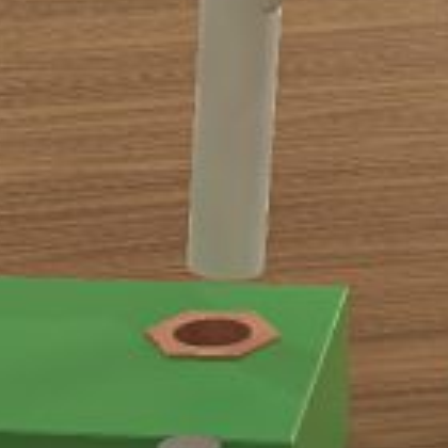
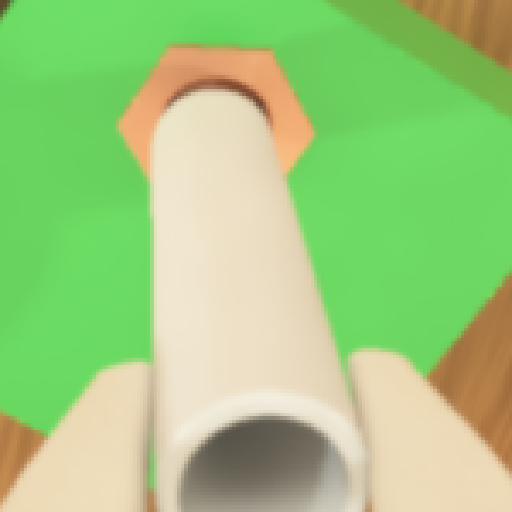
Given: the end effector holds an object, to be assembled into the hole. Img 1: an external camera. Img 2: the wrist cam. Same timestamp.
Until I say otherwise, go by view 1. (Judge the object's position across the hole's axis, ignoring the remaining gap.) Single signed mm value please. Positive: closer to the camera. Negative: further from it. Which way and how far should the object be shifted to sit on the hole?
2
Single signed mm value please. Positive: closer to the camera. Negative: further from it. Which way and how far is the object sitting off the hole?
-2
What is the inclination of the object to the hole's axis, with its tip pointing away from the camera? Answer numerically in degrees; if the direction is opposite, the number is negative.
2
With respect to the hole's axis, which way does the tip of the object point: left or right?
left
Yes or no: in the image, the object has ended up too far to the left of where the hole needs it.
No
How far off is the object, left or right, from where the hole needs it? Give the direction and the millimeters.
3 mm right
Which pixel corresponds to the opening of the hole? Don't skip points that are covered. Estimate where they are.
[212, 332]
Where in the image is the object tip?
[225, 266]
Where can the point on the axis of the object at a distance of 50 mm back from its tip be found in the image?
[238, 46]
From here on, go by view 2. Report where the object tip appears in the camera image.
[212, 147]
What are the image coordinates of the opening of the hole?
[216, 130]
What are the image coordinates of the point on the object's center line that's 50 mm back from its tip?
[239, 323]
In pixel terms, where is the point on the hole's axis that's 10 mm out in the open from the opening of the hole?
[215, 157]
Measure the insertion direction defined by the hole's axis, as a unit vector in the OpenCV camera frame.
[-0.02, -0.31, 0.95]
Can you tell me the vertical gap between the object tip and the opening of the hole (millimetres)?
15 mm
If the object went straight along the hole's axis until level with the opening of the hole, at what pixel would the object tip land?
[213, 107]
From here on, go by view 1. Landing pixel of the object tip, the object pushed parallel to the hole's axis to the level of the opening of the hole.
[227, 329]
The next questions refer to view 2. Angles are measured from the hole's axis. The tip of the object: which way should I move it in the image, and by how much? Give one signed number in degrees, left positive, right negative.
-4°
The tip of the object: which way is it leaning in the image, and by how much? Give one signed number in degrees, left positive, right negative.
4°
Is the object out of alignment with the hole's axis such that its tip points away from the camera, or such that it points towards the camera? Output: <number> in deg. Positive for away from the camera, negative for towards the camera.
4
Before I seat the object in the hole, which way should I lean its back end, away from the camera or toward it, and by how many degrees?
Away from the camera, by 4 degrees.
